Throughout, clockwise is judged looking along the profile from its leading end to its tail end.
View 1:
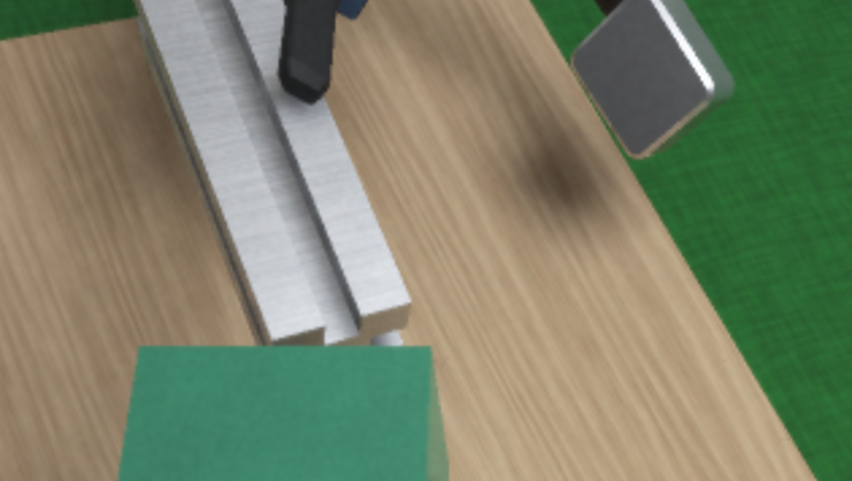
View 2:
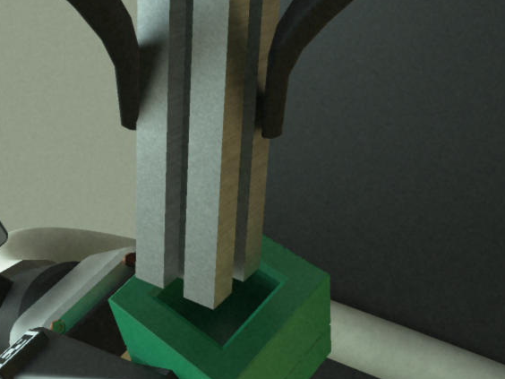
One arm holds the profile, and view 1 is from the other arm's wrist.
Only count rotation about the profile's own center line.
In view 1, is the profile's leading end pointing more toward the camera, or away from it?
Toward
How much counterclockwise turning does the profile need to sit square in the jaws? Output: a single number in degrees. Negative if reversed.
-28
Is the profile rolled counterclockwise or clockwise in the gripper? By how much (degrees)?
Counterclockwise, 28°
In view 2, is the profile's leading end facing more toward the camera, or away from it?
Away
